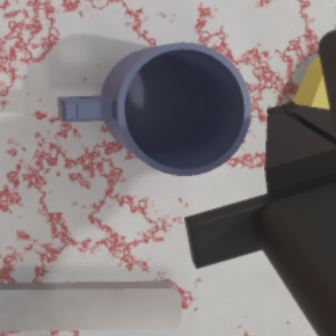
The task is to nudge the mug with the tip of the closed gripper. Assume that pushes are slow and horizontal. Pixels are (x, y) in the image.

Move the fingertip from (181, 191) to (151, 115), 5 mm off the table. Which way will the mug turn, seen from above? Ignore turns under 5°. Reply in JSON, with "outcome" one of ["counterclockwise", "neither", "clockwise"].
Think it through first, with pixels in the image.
In the image, it goes mostly up.
The center of mass is at (155, 105). Projected to the push's height, it's at (146, 103).
The push's line passes through the center of mass.
Pushing up, through the center of mass, slides it with almost no turn.
Answer: {"outcome": "neither"}
